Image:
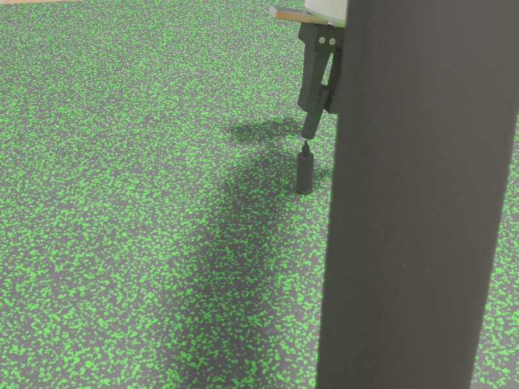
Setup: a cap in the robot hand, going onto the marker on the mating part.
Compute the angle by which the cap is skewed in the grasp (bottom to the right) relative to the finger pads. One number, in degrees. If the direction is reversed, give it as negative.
-1

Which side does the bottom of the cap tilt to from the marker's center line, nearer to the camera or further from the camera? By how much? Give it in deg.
1 deg further

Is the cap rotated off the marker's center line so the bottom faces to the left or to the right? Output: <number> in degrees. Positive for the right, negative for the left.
-14

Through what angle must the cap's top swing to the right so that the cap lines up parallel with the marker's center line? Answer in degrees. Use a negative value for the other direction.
-14

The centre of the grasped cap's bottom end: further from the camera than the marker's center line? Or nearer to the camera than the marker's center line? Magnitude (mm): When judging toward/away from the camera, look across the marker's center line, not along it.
2 mm nearer

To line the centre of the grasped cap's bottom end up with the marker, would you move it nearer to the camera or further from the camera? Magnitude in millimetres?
2 mm further

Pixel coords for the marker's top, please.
(306, 140)

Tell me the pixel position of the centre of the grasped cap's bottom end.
(307, 136)

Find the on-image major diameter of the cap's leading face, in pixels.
14

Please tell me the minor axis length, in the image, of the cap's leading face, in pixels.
6

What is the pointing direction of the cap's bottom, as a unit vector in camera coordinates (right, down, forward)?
[-0.24, 0.80, 0.54]

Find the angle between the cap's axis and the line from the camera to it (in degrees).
63

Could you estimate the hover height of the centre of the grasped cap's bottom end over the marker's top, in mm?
5

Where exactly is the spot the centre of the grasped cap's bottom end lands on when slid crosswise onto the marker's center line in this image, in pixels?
(306, 135)

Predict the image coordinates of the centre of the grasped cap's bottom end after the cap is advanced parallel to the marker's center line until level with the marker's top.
(306, 142)
